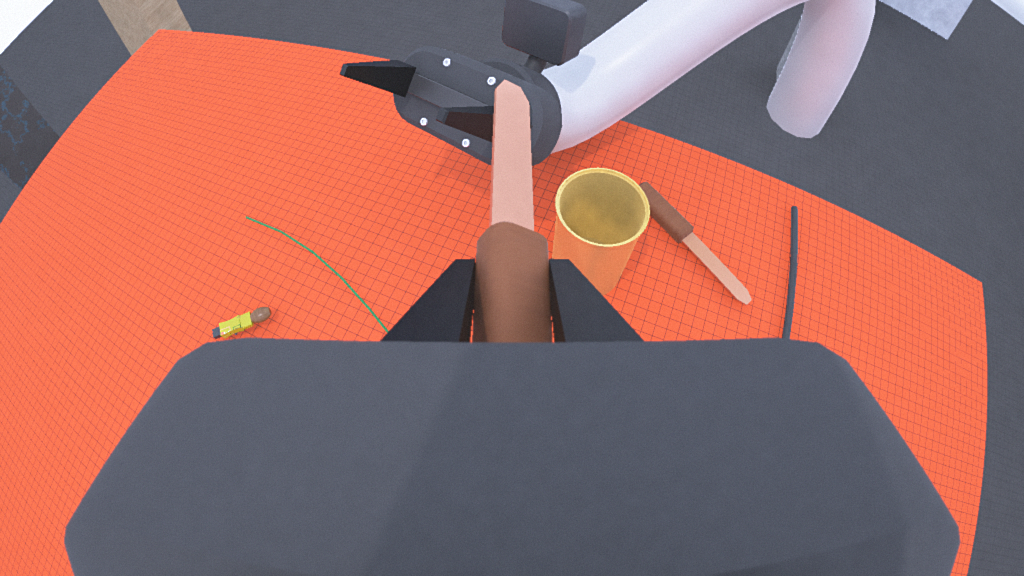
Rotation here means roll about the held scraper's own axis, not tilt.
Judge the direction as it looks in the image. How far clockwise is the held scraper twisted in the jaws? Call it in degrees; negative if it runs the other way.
+31

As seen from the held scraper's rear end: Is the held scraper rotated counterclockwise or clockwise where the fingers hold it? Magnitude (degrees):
31° clockwise
